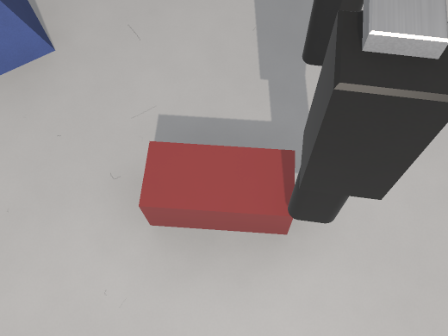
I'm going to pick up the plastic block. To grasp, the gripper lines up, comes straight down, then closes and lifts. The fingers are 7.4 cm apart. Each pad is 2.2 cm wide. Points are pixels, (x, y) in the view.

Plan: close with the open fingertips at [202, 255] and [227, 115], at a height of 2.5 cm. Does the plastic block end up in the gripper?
Yes.
